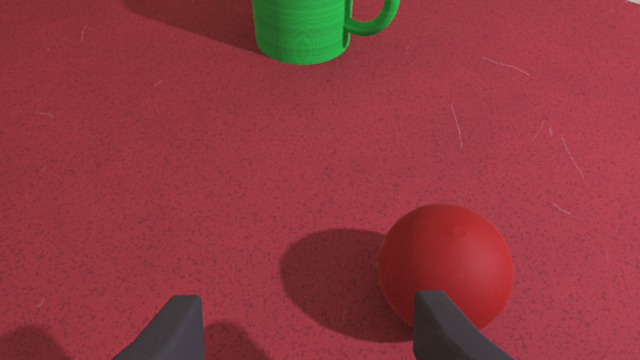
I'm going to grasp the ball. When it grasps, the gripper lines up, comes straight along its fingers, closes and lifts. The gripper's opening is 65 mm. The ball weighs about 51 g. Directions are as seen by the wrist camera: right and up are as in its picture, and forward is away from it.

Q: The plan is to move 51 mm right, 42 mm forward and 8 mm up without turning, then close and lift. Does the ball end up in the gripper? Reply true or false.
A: true
